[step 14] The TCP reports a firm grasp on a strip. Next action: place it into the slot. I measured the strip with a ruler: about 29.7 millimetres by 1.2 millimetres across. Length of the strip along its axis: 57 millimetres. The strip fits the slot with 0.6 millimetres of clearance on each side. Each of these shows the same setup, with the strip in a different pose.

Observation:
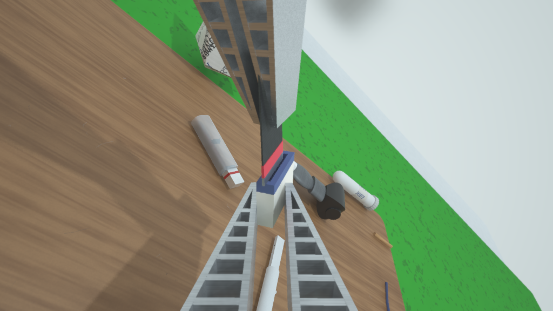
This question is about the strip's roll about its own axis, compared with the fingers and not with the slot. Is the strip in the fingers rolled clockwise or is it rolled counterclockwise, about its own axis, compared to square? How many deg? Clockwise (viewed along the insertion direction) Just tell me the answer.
18 degrees counterclockwise

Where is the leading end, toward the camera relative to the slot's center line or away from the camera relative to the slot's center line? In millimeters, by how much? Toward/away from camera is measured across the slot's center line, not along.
6 mm toward
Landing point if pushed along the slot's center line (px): [273, 171]
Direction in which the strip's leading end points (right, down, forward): [0.02, 0.91, 0.42]

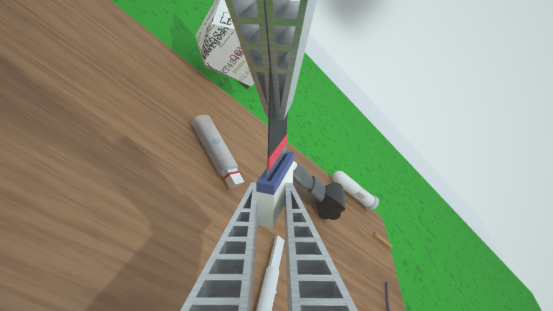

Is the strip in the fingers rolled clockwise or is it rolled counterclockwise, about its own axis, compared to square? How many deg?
0 degrees

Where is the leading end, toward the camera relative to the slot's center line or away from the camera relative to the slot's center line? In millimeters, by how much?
0 mm
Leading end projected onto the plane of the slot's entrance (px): [277, 165]
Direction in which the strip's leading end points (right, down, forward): [-0.03, 0.90, 0.44]

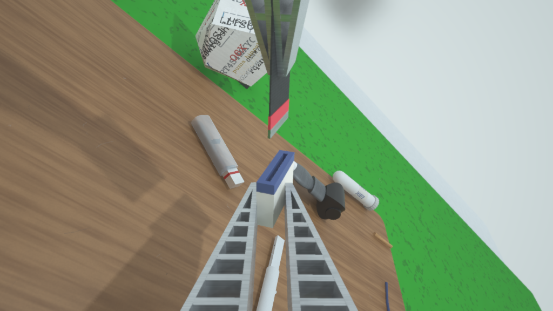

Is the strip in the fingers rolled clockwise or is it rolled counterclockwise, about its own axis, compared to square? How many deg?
0 degrees

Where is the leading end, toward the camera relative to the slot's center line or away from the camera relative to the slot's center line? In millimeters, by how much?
0 mm
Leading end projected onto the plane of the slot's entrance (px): [277, 165]
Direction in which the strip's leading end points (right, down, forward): [-0.03, 0.90, 0.44]

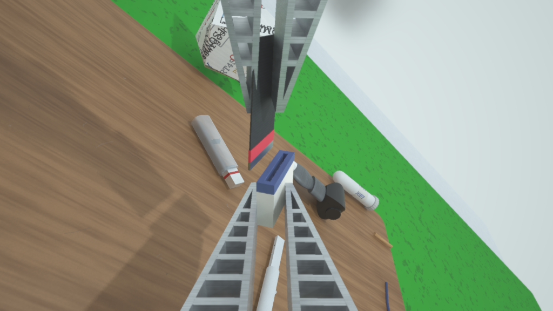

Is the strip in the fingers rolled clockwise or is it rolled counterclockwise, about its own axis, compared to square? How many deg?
31 degrees clockwise

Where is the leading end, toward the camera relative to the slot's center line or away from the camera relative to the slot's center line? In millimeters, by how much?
1 mm away
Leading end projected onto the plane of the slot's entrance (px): [261, 164]
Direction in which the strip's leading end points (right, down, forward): [-0.07, 0.89, 0.44]

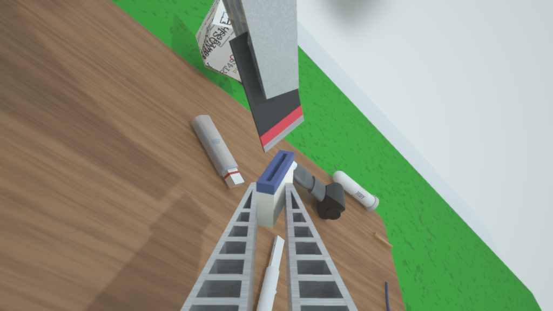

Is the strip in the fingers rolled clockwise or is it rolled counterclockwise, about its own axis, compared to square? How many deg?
22 degrees counterclockwise

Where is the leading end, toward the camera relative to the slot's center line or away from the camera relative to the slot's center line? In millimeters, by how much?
11 mm away
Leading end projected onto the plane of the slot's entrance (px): [283, 156]
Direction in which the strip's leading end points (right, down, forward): [0.21, 0.73, 0.65]

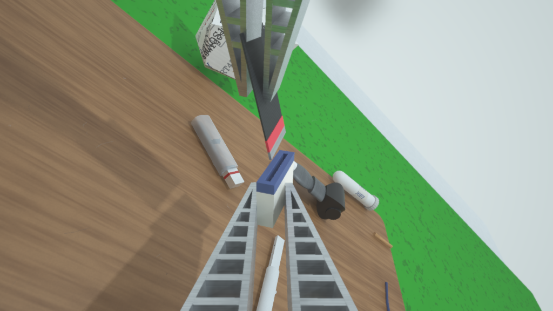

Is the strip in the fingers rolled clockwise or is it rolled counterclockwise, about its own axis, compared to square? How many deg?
1 degree counterclockwise

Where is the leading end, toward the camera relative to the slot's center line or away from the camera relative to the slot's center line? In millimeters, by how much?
8 mm away
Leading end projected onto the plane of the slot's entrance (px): [277, 159]
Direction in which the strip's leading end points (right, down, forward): [0.20, 0.87, 0.46]

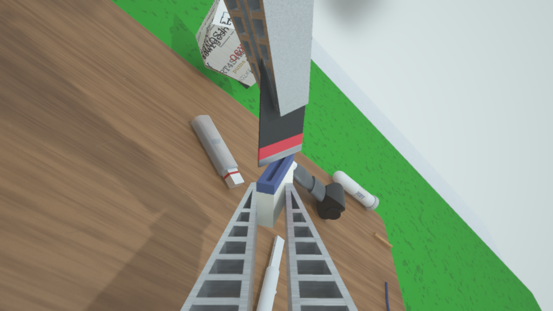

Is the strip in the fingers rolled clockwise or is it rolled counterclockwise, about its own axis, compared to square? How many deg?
11 degrees counterclockwise

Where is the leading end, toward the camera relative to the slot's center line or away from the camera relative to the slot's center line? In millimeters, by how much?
3 mm away
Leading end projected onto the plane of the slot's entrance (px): [280, 163]
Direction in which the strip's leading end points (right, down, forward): [-0.05, 0.88, 0.47]

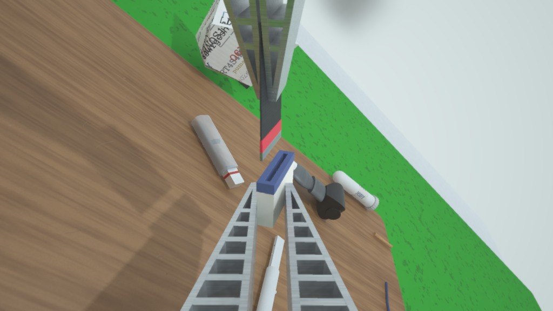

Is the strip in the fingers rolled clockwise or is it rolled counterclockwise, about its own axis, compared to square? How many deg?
0 degrees

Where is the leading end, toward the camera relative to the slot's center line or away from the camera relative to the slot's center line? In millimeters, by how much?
0 mm
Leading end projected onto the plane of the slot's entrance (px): [270, 165]
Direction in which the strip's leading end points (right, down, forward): [-0.01, 0.90, 0.44]
